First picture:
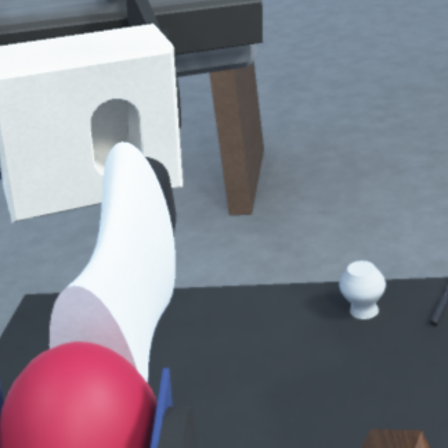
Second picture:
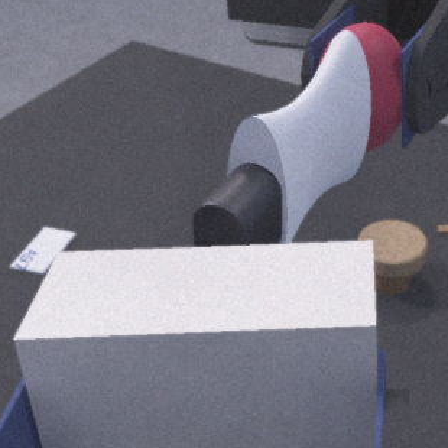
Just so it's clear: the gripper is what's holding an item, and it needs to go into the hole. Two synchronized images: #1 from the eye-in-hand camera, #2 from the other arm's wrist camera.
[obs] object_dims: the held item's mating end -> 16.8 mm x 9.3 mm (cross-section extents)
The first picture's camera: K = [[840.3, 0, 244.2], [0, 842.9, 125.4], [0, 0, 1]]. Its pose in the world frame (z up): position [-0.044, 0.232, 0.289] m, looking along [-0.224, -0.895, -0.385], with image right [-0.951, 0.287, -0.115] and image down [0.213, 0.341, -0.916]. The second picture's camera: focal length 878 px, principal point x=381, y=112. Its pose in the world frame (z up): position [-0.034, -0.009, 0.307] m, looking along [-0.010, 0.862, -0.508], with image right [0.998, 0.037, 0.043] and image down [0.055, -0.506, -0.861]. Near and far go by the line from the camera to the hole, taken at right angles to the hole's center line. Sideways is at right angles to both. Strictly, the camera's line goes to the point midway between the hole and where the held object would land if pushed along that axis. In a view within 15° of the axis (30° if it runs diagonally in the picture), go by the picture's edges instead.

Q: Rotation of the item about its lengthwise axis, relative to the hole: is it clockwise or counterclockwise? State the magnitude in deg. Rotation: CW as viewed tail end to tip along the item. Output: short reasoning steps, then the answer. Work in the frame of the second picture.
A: Across its tip, its midline runs from x=193, y=242 to x=245, y=256
Matched to the hole, that would run from x=193, y=244 to x=244, y=254
So it's rolled about 5° counterclockwise
Answer: counterclockwise, 5°

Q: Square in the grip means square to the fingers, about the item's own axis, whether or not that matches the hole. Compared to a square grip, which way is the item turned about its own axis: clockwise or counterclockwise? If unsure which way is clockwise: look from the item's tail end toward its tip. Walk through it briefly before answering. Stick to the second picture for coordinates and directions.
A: Across its tip, its midline runs from x=193, y=242 to x=245, y=256
Square in the fingers, that would run from x=193, y=244 to x=244, y=254
So it's rolled about 5° counterclockwise
Answer: counterclockwise

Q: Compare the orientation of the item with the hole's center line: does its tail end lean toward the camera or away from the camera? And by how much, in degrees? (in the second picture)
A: toward, 7°

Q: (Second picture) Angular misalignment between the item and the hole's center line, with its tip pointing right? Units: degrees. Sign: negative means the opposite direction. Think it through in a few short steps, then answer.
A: Tip at x=219, y=249
50 mm back along its center line: x=343, y=109
If it were straight, that would be at x=252, y=106
The difference has a component of 88.5 px right
At about 4.98 px/mm, that's 88.5 / 4.98 = 17.8 mm
Its tail end leans asin(17.8 / 50) = 21° that way, so its tip points left
Answer: -21

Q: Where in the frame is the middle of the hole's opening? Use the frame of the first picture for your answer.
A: x=117, y=139

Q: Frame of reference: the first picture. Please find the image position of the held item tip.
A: x=148, y=195

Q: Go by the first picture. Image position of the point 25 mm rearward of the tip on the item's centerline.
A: x=128, y=277

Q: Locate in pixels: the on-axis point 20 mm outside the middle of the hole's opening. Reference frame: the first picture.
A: x=141, y=183

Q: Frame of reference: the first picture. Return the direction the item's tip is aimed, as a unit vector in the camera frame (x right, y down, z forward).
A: [0.02, -0.43, 0.90]

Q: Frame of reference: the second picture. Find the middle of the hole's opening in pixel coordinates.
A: x=193, y=361

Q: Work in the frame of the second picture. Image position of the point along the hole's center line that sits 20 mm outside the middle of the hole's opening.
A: x=215, y=266

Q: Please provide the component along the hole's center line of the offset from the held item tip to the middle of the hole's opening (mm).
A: 24.6 mm

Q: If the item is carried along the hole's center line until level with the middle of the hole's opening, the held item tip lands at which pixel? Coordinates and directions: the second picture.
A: x=193, y=361

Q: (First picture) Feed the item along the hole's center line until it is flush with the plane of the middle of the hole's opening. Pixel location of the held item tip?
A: x=117, y=139
